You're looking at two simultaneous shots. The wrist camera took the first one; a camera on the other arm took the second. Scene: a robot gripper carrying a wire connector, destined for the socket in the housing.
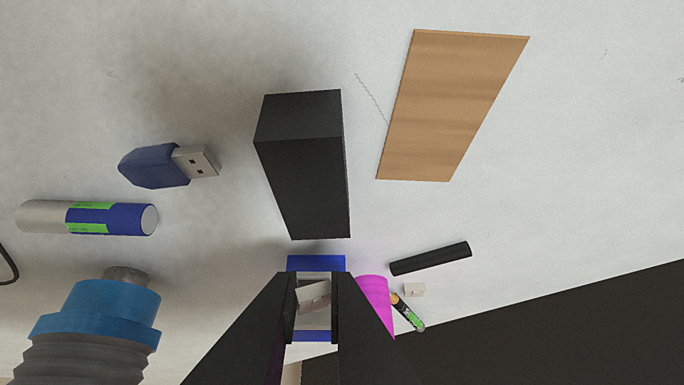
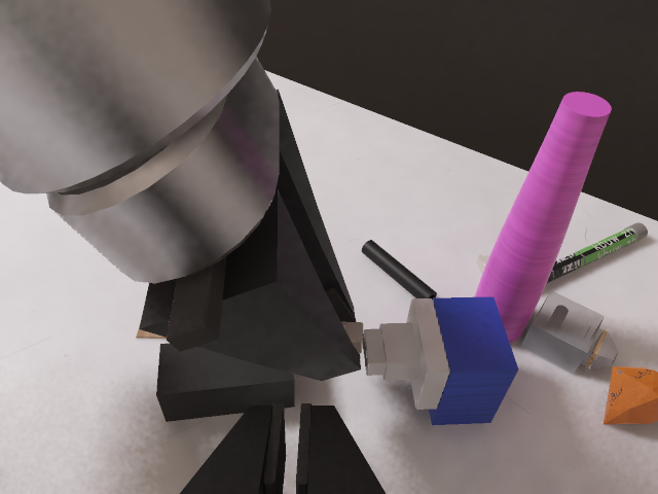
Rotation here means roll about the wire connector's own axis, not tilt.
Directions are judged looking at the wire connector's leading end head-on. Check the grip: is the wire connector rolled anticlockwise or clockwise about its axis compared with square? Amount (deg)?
Clockwise, 20°
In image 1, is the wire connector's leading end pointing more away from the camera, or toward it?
Away
